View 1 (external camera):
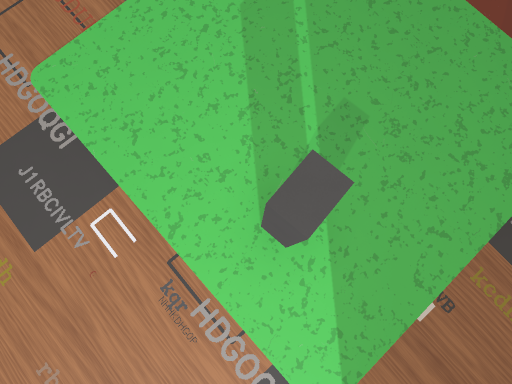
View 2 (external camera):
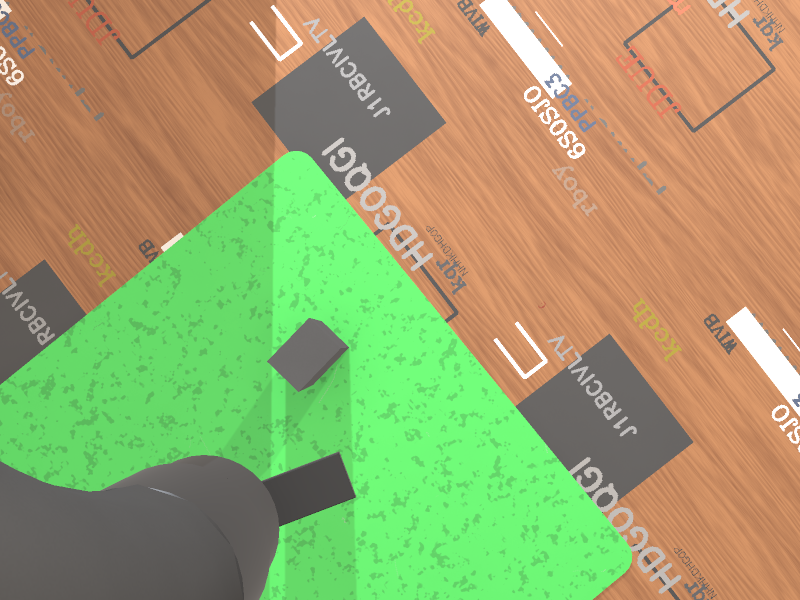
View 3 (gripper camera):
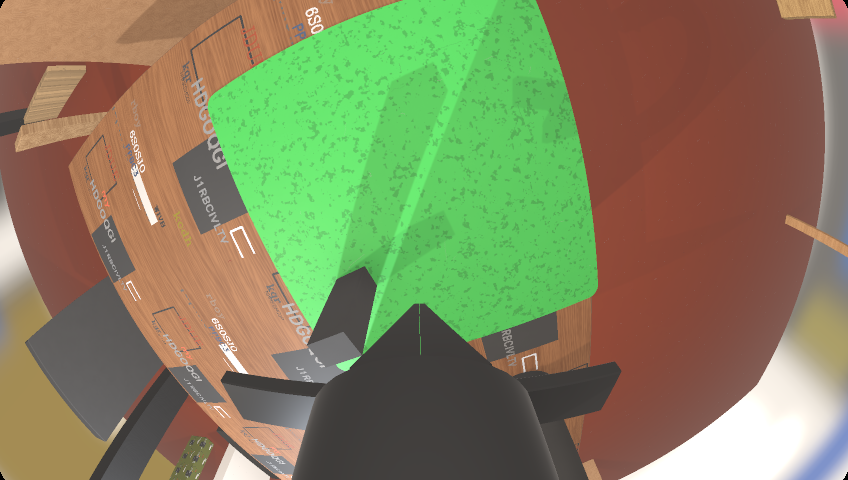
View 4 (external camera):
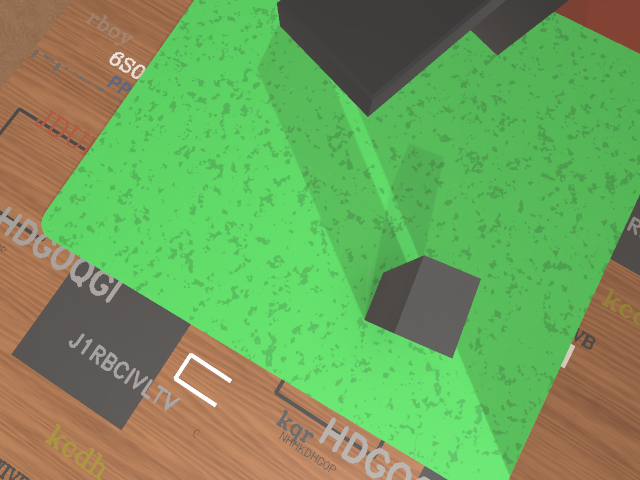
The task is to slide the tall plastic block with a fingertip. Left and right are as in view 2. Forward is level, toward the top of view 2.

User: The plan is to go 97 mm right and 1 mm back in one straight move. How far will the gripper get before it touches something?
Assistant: All the way
